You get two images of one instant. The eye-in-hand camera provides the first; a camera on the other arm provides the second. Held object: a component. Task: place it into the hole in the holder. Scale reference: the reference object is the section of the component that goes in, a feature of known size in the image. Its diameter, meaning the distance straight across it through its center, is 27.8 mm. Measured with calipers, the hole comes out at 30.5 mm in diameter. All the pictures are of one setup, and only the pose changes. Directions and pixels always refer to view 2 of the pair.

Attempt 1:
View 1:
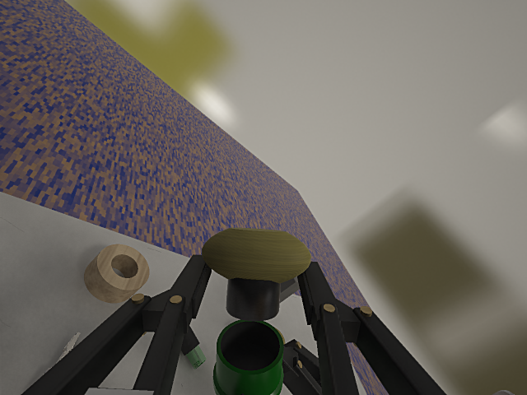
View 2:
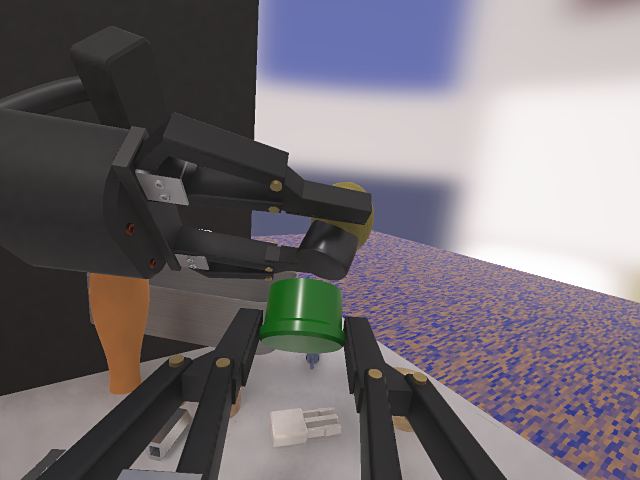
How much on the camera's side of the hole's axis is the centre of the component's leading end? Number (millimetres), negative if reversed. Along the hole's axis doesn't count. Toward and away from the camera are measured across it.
-1
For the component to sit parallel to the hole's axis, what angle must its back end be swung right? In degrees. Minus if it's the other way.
-20

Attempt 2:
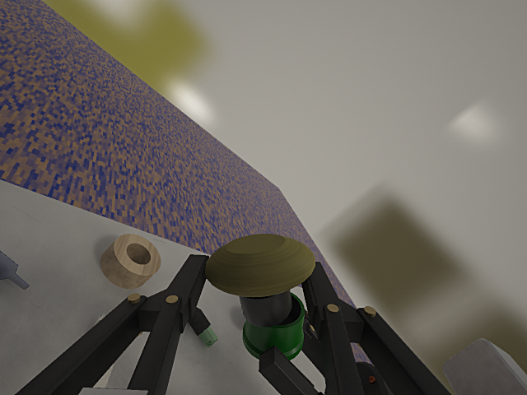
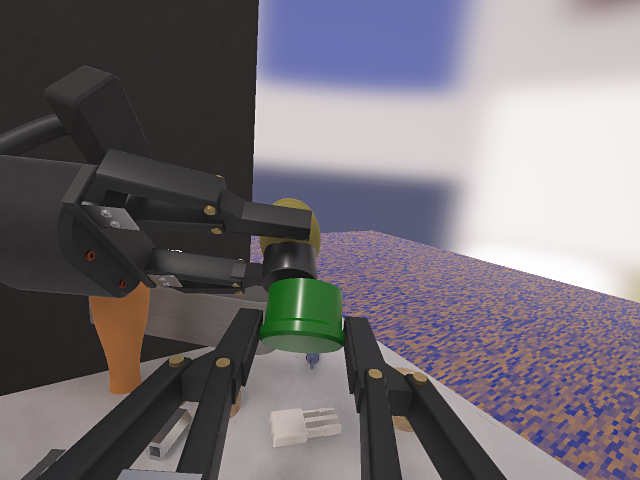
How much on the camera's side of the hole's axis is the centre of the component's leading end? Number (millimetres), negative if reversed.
-5
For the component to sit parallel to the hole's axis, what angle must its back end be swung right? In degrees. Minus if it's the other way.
5

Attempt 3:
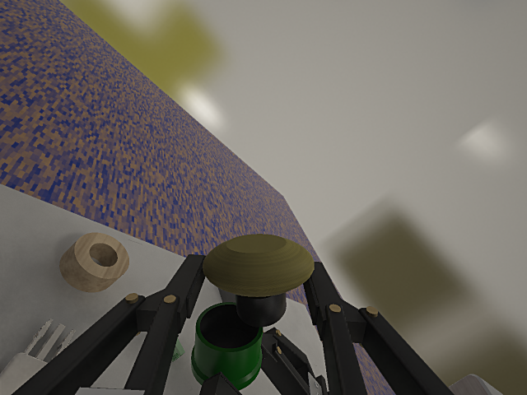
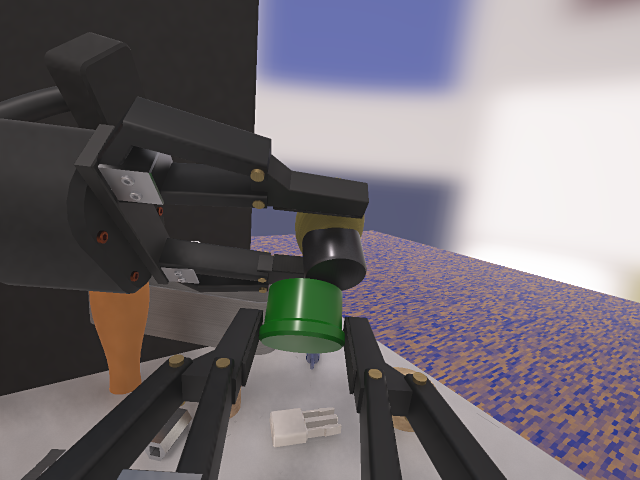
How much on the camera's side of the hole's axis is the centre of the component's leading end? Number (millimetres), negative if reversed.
15
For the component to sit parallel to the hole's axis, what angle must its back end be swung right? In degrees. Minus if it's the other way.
8

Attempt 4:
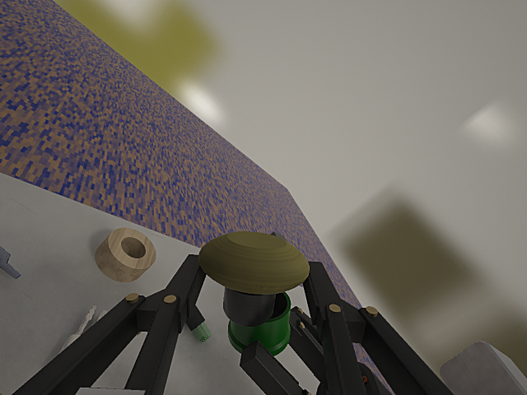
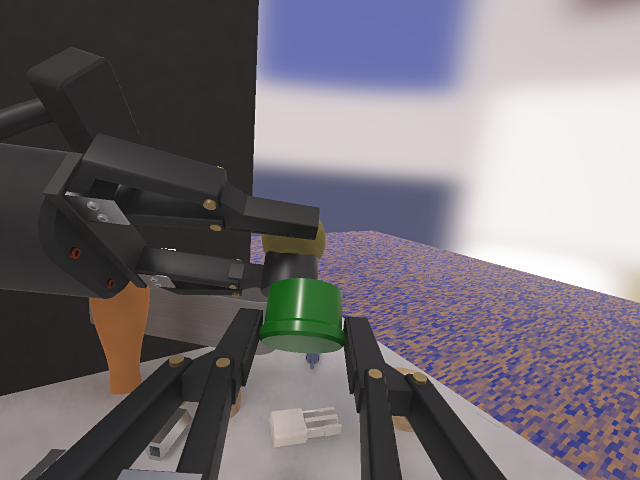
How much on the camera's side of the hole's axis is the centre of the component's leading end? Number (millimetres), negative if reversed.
-7
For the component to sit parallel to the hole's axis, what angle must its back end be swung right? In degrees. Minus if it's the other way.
0

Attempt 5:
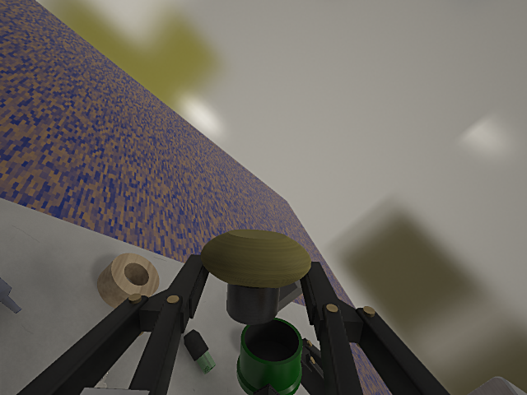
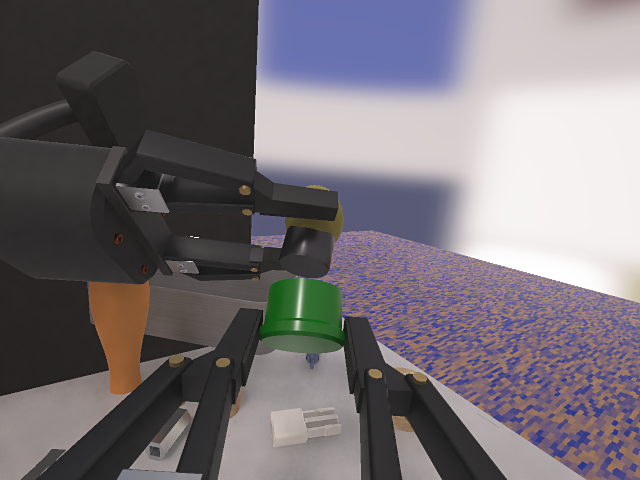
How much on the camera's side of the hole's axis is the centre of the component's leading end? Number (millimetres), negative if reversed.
-12
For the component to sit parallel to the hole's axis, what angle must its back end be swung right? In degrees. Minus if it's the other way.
-7
